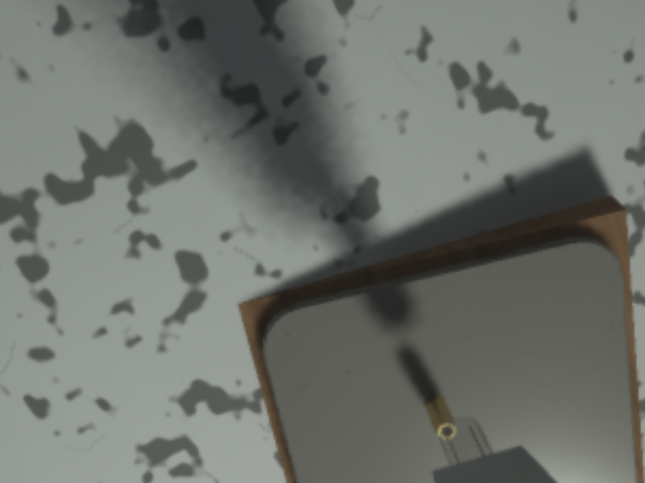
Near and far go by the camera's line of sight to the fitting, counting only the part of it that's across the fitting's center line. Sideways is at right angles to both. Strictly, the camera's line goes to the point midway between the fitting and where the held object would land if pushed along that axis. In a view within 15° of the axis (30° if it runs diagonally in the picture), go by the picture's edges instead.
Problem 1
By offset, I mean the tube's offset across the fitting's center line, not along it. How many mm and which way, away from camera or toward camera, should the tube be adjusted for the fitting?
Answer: 1.8 mm away from the camera.
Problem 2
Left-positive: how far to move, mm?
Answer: 2.1 mm
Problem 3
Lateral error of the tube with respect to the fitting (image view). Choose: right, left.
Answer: Right
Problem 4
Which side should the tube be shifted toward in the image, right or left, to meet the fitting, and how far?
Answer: Left, 2.1 mm
